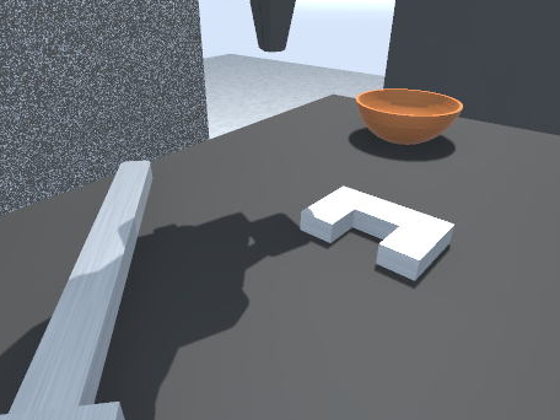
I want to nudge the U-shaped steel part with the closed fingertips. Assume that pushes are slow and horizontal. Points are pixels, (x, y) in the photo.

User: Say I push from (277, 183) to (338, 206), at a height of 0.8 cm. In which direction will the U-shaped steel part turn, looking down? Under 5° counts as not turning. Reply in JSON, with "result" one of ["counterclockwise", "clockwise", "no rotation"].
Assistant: {"result": "no rotation"}
